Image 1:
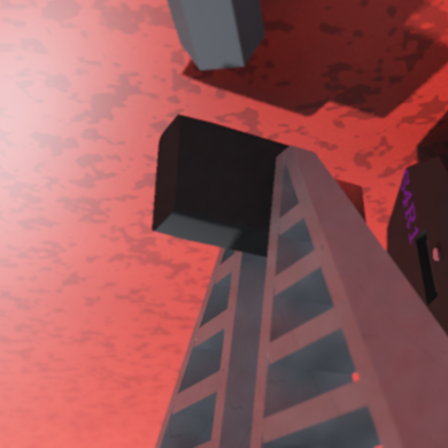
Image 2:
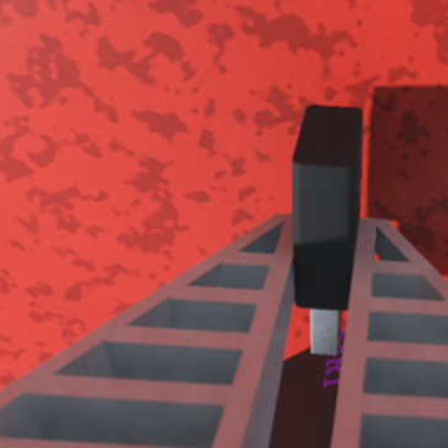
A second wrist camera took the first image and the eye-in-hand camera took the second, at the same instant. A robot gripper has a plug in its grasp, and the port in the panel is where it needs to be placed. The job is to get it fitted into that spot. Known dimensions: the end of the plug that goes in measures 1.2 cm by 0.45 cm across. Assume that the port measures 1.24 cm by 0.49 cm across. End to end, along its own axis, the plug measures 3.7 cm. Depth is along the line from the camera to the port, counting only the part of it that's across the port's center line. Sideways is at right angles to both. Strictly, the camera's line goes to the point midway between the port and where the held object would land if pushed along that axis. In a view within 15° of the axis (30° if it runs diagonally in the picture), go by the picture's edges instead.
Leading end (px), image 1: (358, 220)
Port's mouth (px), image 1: (426, 266)
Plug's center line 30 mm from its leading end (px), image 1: (208, 182)
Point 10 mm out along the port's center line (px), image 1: (371, 264)
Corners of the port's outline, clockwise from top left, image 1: (425, 228), (437, 296), (427, 306), (415, 239)
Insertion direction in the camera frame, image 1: [0.98, 0.08, 0.19]
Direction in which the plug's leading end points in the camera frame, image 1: [0.85, 0.28, 0.45]
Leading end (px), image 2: (328, 329)
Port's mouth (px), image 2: (347, 411)
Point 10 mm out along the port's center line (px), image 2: (326, 371)
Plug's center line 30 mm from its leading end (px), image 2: (329, 178)
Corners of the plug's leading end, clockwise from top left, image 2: (318, 304), (344, 306), (338, 356), (310, 354)
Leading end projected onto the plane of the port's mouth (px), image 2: (350, 374)
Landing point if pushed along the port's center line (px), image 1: (418, 223)
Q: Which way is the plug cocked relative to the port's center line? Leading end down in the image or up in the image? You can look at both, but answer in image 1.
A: Down
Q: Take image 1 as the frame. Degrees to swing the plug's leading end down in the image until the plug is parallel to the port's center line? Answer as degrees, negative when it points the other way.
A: -9
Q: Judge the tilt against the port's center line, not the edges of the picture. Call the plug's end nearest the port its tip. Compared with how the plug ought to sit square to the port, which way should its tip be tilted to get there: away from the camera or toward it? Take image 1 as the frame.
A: Toward it
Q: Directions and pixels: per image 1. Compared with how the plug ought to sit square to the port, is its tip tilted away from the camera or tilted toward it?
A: Away from the camera
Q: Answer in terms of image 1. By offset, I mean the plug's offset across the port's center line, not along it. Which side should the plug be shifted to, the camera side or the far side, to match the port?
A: The camera side, 3.7 mm.
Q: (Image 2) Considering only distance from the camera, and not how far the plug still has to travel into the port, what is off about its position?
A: It is too far from the camera
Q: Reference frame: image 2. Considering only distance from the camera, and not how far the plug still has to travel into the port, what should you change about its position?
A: Move it closer to the camera
